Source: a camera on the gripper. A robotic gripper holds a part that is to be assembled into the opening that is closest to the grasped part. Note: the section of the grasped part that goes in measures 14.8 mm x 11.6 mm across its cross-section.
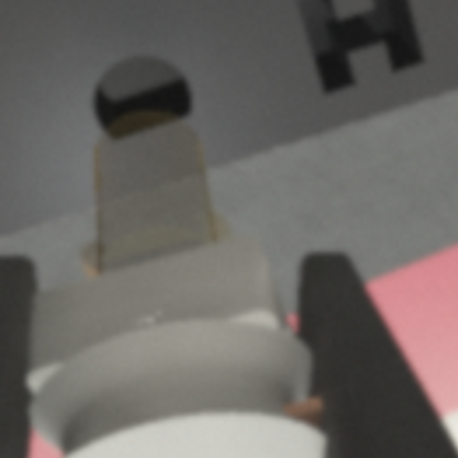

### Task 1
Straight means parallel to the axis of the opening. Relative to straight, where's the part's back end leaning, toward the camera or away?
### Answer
It's leaning away from the camera.
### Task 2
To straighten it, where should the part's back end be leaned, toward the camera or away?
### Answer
It should be leaned toward the camera.
